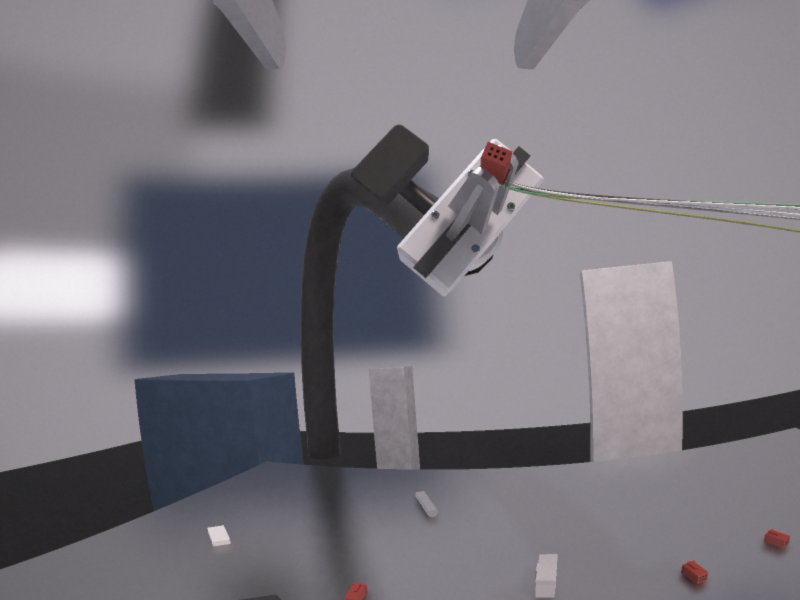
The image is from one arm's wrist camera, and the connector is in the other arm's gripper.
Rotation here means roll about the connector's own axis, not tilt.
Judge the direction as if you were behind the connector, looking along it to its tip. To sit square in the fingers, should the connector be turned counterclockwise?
yes

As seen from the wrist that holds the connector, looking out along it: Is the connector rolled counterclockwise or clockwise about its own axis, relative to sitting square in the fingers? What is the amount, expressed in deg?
clockwise, 15°

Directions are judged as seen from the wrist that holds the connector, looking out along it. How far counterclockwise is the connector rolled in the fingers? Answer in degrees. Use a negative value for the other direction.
-15
